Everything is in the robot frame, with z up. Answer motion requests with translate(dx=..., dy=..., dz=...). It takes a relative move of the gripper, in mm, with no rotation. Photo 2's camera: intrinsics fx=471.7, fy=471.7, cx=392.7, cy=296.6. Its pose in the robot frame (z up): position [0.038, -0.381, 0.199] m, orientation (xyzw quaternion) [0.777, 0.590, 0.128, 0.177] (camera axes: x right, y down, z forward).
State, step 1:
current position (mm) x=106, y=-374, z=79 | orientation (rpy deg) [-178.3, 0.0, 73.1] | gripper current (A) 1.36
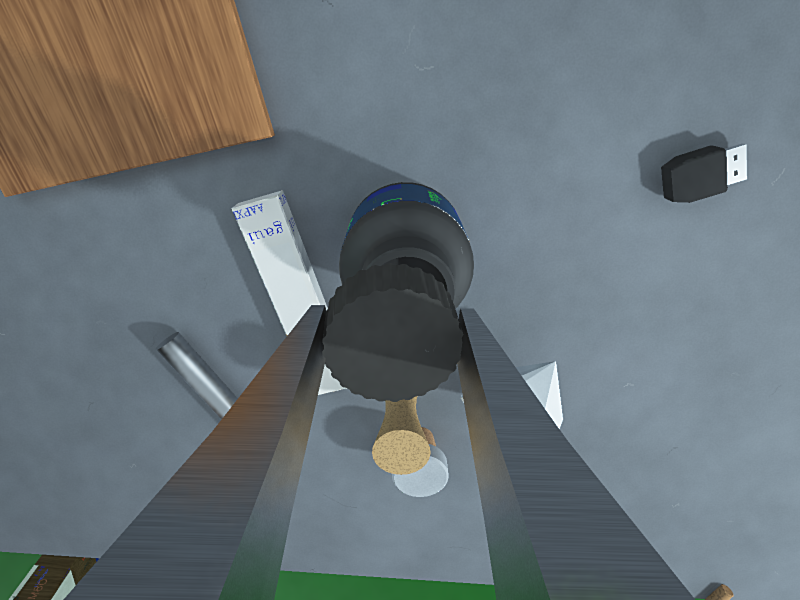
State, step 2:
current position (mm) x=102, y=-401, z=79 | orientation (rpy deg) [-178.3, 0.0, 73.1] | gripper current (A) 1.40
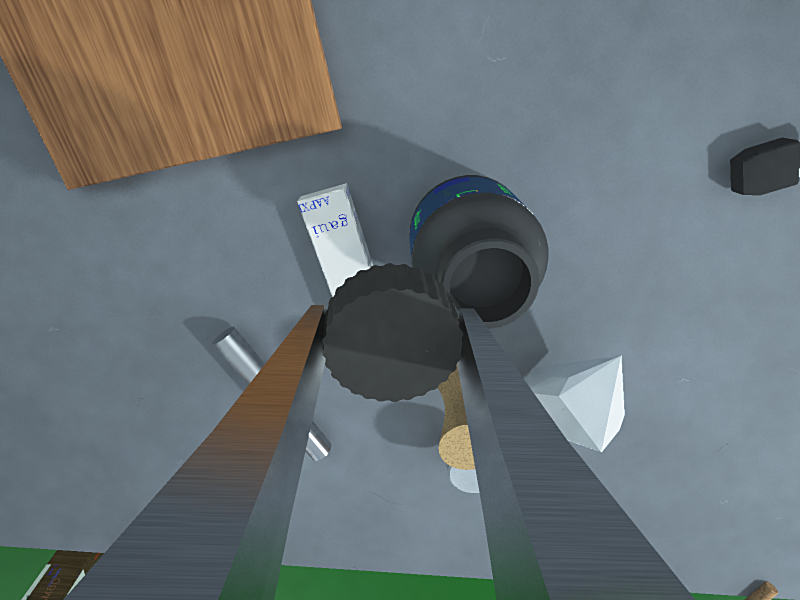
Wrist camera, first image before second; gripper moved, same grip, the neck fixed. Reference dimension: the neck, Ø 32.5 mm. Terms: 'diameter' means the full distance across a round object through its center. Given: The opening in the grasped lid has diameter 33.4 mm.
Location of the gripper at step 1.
x=106, y=-374, z=79
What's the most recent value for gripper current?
1.40 A
